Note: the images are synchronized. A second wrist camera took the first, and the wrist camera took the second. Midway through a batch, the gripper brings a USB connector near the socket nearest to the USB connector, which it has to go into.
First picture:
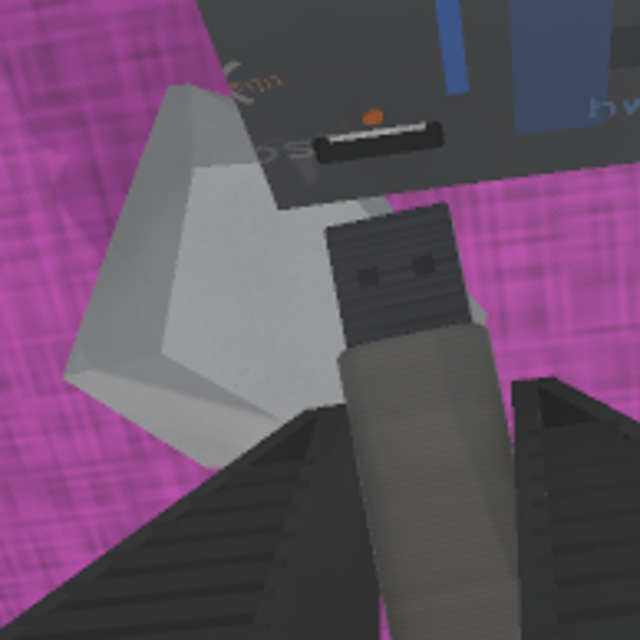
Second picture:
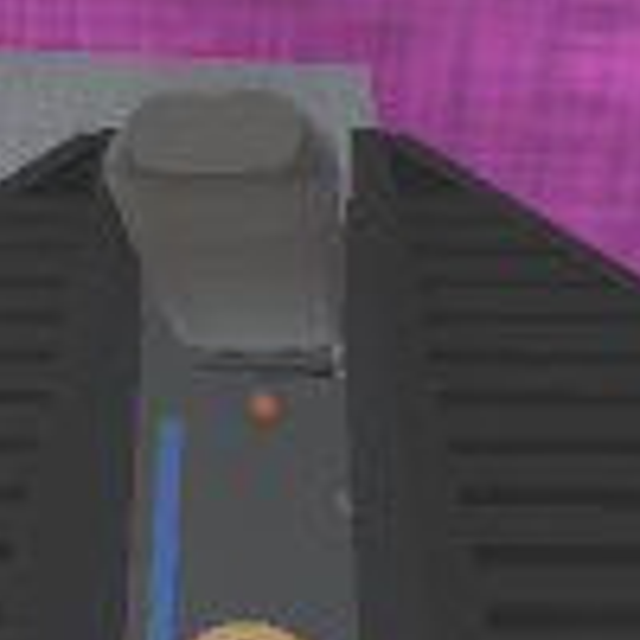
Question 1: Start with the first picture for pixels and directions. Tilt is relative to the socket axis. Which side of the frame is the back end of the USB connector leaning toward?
Right
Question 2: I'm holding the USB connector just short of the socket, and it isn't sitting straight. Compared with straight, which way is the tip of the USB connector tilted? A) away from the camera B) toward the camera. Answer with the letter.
B
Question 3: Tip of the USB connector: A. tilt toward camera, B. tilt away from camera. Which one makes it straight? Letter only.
B
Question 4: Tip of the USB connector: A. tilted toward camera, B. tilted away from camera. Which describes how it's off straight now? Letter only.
A
